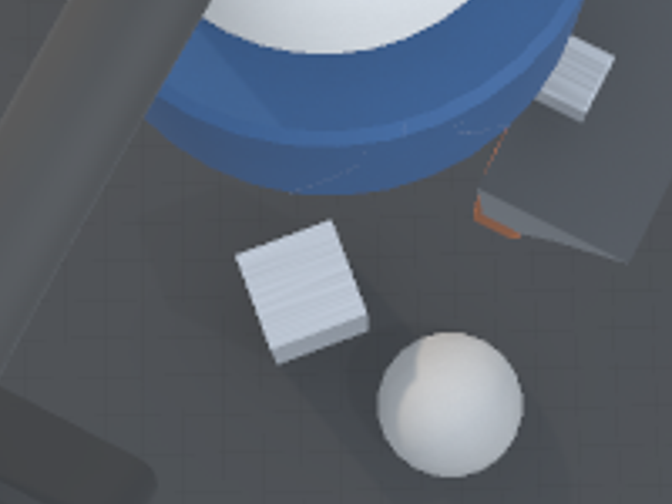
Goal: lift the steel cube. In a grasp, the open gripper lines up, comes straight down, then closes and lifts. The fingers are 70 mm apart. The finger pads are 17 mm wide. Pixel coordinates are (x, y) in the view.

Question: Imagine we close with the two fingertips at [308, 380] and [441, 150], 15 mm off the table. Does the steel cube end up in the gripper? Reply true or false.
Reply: false
